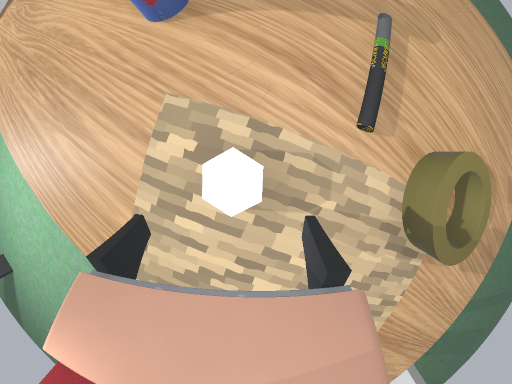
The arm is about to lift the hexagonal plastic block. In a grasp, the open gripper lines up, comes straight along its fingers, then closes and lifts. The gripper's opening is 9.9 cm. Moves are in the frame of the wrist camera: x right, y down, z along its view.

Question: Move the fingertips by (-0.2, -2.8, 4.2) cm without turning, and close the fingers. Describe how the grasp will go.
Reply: It's held firmly, and lifts cleanly.

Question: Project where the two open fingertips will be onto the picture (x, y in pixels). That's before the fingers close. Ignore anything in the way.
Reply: (168, 183) and (288, 182)

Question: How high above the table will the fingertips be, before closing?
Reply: 1.0 cm

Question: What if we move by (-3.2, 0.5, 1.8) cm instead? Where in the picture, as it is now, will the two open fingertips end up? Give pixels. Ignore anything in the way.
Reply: (124, 225) and (249, 230)

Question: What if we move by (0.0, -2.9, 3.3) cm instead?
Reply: (166, 181) and (293, 179)

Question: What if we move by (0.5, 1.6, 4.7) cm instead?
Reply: (179, 234) and (295, 235)
